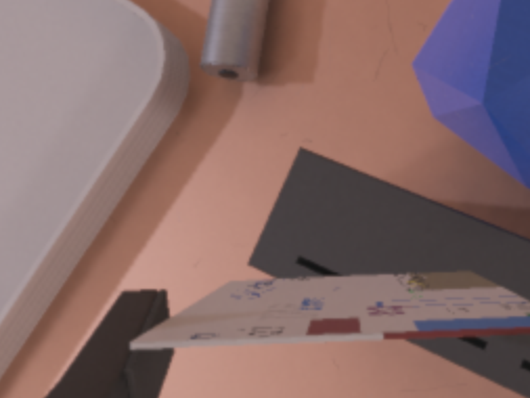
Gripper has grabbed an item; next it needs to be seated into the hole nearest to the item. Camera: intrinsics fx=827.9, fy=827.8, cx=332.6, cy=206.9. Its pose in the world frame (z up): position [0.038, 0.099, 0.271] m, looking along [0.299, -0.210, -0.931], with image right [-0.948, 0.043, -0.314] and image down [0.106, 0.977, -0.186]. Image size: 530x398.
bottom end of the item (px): (350, 277)
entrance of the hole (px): (387, 300)
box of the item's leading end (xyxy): [236, 271, 464, 284]
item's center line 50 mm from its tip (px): (351, 303)
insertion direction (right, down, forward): [0.31, 0.19, 0.93]
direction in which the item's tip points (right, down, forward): [0.02, 0.00, 1.00]
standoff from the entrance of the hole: 30.6 mm
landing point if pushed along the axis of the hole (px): (385, 290)
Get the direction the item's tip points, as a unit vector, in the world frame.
[0.28, -0.21, -0.94]
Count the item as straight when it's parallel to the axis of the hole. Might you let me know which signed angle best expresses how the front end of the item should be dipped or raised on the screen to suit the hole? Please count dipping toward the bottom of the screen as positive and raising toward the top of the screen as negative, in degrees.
+5°
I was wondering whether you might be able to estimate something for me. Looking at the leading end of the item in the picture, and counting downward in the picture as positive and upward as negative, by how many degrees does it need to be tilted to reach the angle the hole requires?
+5°
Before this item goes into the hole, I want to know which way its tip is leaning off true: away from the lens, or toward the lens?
Away from the lens
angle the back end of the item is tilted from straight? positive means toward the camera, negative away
+20°
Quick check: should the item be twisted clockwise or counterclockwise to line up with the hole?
clockwise
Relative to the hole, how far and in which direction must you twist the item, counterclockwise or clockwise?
Twist it 26° clockwise.
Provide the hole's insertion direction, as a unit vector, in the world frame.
[0.00, 0.00, -1.00]
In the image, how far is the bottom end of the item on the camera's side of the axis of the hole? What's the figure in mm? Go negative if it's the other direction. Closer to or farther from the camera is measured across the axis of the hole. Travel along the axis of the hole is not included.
-1.4
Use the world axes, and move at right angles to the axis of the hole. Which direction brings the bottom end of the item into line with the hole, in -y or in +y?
+y
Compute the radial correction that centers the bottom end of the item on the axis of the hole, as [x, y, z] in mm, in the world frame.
[-0.4, 2.7, 0.0]
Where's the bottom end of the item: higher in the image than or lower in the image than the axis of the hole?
higher
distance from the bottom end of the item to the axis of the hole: 2.7 mm
